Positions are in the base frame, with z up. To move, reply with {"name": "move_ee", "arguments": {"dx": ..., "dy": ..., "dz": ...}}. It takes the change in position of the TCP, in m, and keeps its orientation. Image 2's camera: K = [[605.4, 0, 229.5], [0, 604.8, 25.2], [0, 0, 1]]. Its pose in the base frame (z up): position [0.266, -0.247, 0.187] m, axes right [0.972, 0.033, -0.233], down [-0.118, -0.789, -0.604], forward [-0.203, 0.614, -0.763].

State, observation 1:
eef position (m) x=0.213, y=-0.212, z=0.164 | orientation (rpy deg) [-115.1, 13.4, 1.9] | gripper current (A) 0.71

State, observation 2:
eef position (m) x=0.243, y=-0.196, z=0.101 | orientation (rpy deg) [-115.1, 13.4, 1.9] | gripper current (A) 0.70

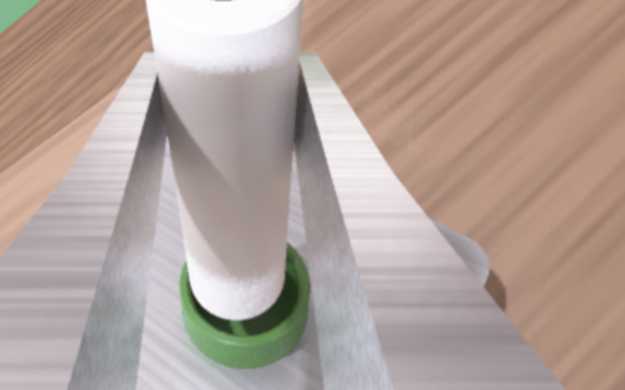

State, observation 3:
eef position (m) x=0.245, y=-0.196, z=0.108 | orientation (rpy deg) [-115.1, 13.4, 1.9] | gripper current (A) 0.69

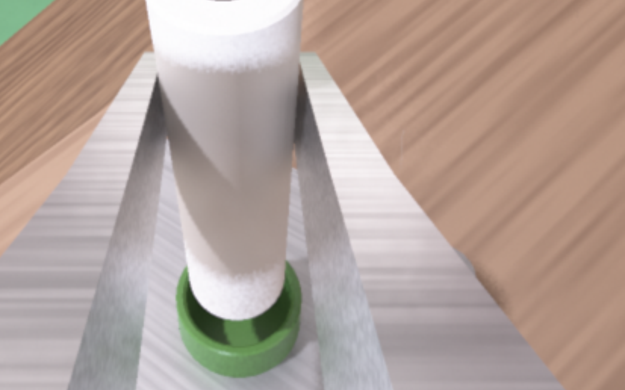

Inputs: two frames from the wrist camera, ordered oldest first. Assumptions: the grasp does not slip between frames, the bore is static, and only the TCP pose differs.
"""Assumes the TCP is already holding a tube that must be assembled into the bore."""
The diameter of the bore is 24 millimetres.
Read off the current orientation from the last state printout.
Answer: [-115.1, 13.4, 1.9]

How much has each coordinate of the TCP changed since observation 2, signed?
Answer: x=0.002, y=0.000, z=0.007

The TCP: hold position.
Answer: {"name": "move_ee", "arguments": {"dx": 0.000, "dy": 0.000, "dz": 0.000}}
